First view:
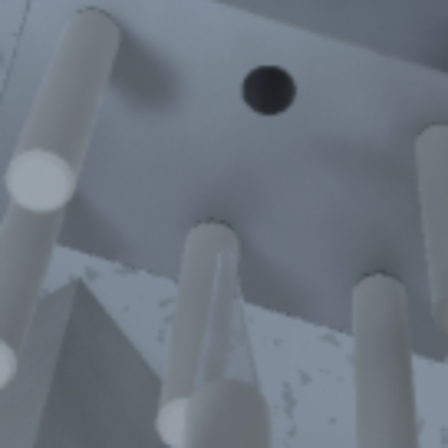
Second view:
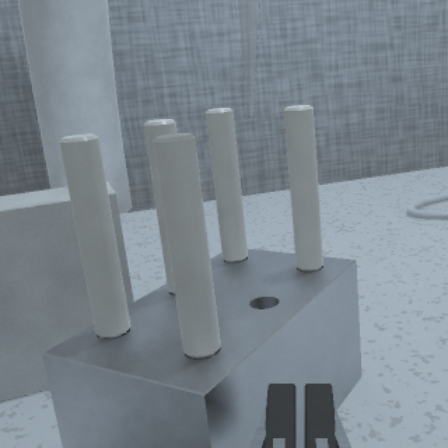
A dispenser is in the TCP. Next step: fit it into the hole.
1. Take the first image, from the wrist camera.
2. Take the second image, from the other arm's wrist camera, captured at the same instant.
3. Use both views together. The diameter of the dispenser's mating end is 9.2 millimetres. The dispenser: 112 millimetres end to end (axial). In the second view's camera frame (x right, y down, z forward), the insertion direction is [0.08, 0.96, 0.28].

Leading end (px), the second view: (249, 117)
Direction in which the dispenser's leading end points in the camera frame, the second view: [-0.02, 0.94, 0.35]
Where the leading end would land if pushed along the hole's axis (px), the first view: (244, 90)
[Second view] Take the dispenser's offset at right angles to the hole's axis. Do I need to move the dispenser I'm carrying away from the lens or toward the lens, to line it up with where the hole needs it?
I need to move it toward the lens.
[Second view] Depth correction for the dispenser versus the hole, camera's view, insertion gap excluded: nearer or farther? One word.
nearer
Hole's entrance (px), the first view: (268, 90)
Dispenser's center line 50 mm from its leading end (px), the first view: (227, 412)
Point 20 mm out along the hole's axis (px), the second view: (258, 246)
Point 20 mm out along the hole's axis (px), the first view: (265, 136)
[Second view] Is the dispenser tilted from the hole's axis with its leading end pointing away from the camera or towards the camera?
Away
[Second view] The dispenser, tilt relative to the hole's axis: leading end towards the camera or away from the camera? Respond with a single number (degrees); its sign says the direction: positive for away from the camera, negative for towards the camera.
5
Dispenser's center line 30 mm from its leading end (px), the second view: (249, 15)
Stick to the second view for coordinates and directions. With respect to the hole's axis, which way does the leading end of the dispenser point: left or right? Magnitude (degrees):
Left, 5 degrees
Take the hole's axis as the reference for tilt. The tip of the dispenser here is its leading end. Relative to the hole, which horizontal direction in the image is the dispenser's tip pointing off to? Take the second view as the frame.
Left
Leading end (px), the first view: (226, 251)
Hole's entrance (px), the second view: (264, 302)
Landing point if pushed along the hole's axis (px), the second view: (267, 297)
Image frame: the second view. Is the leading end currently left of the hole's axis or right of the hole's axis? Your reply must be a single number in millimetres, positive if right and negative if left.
1.1
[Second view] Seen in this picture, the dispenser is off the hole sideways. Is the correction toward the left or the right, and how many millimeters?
Toward the left, 1.1 mm
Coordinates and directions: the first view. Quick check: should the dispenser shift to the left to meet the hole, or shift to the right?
It should shift to the right.
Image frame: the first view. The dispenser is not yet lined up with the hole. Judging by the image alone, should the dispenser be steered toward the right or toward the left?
Toward the right
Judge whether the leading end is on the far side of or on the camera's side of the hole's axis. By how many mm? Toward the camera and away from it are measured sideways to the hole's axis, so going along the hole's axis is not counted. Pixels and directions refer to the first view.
Far side, 0.4 mm
